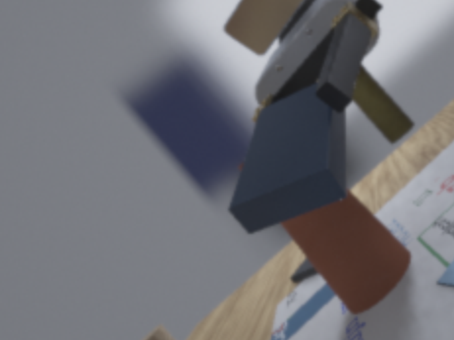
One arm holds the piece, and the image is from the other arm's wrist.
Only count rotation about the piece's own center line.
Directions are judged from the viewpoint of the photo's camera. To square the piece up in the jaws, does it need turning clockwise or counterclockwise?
Counterclockwise
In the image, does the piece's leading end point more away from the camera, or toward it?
Toward
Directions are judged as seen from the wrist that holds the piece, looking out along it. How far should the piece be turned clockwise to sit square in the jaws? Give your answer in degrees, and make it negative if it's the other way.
+22
